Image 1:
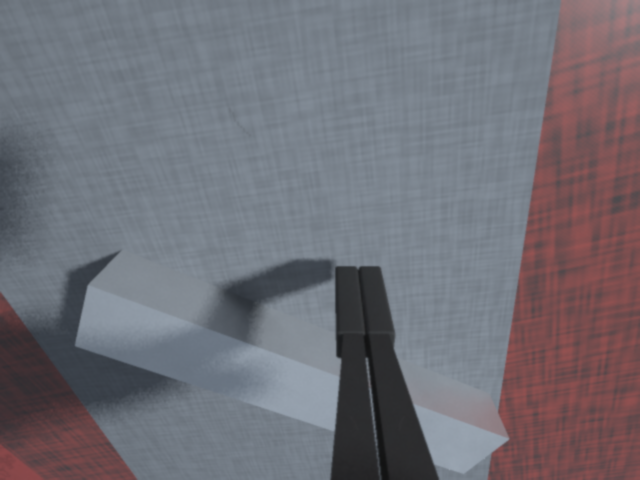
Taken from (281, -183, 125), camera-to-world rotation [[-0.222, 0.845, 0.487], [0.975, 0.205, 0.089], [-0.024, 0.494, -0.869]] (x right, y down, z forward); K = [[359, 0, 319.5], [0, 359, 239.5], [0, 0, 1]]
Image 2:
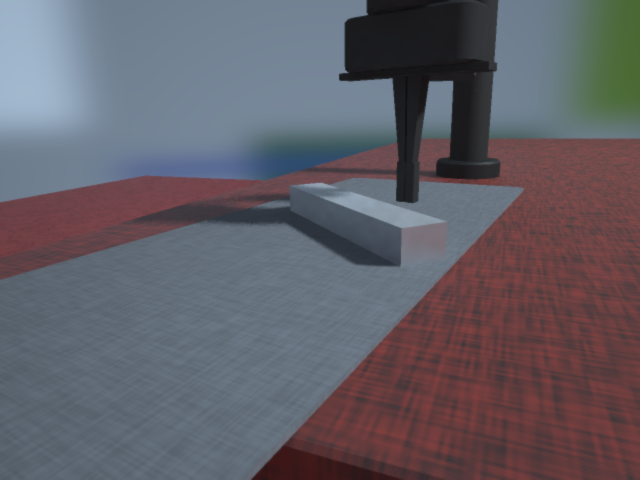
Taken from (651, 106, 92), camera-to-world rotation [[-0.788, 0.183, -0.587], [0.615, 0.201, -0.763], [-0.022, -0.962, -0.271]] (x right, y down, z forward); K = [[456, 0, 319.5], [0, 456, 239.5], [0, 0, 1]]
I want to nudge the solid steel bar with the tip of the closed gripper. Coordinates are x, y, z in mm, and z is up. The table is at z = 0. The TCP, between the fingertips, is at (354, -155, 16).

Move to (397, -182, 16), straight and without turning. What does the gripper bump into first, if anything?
The solid steel bar
